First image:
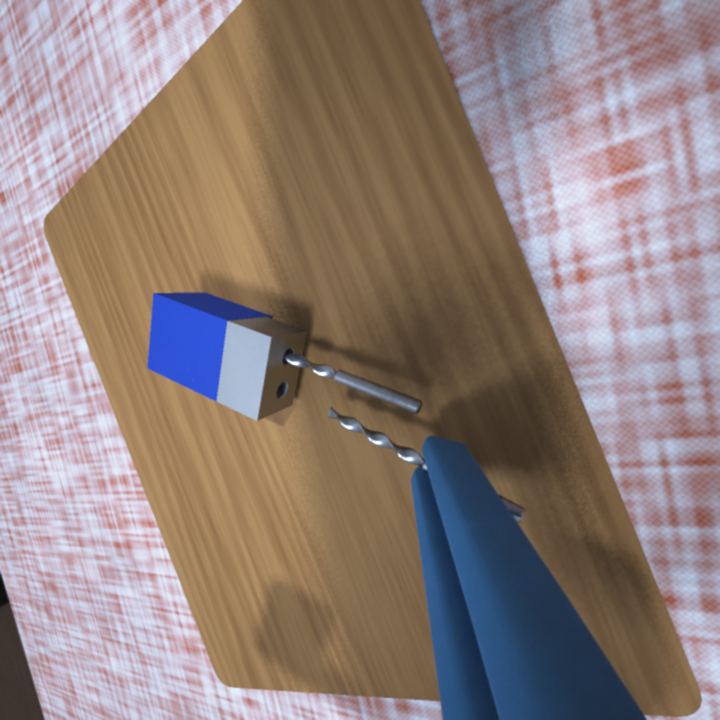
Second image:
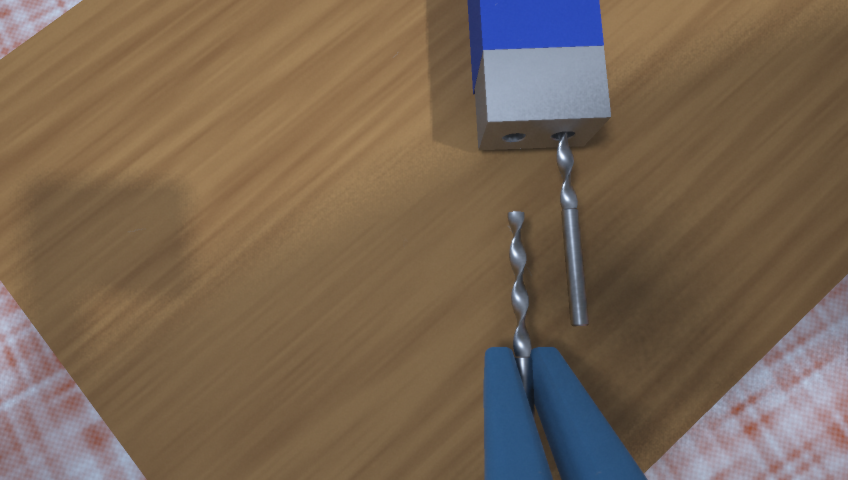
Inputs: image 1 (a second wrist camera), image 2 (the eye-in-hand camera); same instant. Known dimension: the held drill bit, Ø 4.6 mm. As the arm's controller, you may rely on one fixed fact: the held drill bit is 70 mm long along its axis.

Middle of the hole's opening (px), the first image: (282, 390)
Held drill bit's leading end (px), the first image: (330, 412)
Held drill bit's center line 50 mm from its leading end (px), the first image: (458, 481)
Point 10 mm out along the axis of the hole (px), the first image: (303, 399)
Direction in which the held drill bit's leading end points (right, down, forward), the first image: [-0.82, -0.37, 0.44]
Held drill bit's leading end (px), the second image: (515, 212)
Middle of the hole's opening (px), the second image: (514, 137)
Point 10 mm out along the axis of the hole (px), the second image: (516, 172)
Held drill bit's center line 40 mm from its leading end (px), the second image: (523, 363)
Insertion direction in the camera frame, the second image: [-0.04, -0.99, 0.16]
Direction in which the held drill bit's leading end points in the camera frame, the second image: [0.00, -0.97, 0.24]
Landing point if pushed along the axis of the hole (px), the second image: (510, 139)
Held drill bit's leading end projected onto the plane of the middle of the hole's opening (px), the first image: (283, 391)
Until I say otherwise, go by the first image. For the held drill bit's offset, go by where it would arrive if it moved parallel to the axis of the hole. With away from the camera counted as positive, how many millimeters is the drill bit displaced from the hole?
1.1 mm
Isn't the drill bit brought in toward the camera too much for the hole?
No
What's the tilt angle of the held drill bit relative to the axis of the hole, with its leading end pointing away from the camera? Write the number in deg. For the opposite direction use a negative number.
4
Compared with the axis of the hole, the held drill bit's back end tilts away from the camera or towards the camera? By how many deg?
Towards, 4°
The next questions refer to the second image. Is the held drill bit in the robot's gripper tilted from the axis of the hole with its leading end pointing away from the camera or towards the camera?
Away
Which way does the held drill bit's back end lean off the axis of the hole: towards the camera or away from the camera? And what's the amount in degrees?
Towards, 6°
